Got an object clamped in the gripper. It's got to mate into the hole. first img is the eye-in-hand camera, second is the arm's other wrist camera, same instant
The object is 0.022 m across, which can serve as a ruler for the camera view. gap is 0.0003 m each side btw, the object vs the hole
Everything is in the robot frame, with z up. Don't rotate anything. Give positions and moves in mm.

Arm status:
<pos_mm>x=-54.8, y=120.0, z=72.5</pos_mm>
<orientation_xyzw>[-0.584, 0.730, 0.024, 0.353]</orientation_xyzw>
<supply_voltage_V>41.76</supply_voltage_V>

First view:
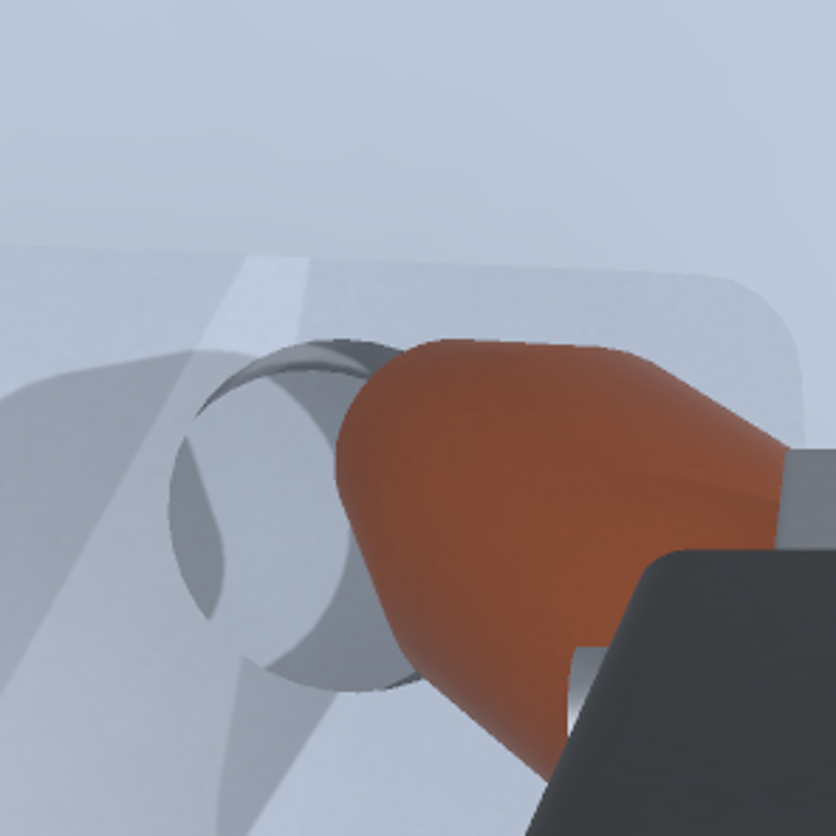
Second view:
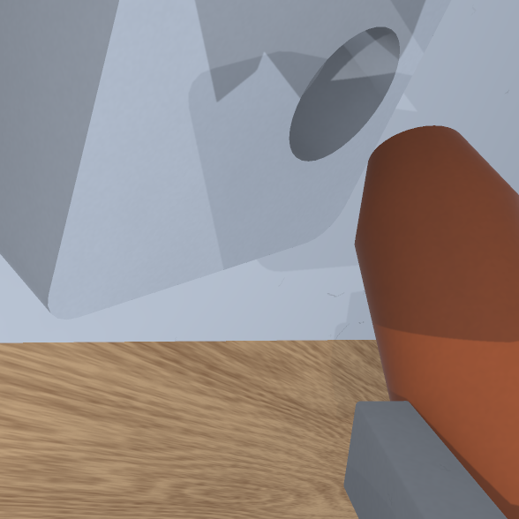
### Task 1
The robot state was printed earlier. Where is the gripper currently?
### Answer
x=-54.8, y=120.0, z=72.5
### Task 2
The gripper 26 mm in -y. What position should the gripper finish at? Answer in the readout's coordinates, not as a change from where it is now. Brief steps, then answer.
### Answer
Now at x=-54.8, y=120.0, z=72.5
Move by x=0.0, y=-26.0, z=0.0
x: -54.8 + 0.0 = -54.8
y: 120.0 - 26.0 = 94.0
z: 72.5 + 0.0 = 72.5
Final answer: x=-54.8, y=94.0, z=72.5
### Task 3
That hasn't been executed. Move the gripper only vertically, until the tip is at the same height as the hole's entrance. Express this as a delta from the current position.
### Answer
x=0.0, y=0.0, z=-13.2
